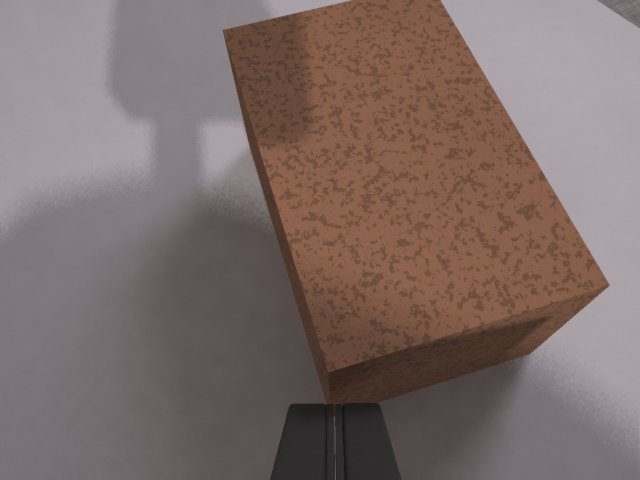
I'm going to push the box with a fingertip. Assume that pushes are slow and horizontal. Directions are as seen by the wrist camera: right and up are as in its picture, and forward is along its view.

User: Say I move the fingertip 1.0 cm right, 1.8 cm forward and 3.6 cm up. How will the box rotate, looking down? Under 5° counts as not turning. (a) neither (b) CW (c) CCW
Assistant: a
